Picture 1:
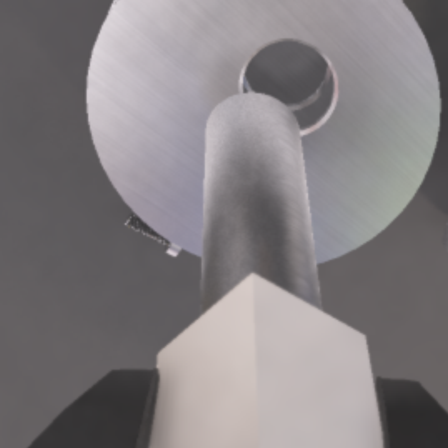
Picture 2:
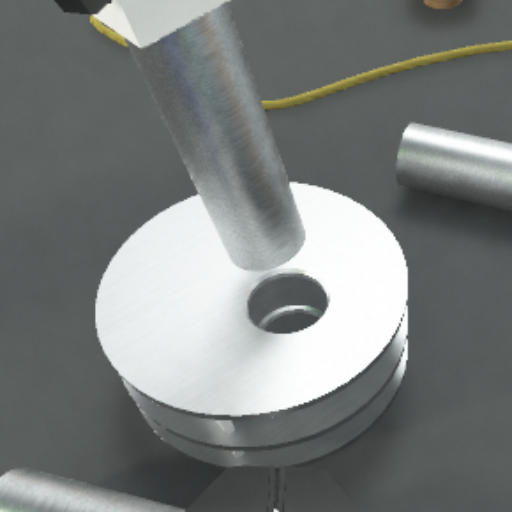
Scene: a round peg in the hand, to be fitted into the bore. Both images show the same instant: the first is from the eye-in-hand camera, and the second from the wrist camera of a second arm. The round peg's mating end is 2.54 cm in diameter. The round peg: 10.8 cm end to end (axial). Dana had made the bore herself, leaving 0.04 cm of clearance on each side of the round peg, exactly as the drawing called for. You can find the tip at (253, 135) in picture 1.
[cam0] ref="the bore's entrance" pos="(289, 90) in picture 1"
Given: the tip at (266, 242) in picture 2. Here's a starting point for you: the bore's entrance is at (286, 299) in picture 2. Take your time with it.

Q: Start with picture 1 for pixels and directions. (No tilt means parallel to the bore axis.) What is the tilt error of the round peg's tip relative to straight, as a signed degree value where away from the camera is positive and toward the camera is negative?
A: -8.3°
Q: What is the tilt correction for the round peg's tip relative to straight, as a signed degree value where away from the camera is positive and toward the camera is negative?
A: +8.3°
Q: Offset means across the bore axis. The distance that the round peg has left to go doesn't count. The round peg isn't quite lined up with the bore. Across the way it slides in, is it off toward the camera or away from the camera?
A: away
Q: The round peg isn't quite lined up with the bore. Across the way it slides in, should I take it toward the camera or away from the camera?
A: toward
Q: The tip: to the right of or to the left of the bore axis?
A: left
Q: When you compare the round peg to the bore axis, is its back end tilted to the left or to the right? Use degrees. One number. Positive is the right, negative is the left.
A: -0.8
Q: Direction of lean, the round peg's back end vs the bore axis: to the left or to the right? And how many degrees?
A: 0.8° left
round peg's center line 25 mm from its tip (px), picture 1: (256, 194)
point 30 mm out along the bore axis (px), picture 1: (297, 138)
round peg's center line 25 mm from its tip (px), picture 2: (239, 175)
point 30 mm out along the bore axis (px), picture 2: (271, 228)
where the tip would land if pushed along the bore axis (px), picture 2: (273, 273)
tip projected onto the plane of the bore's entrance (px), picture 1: (252, 113)
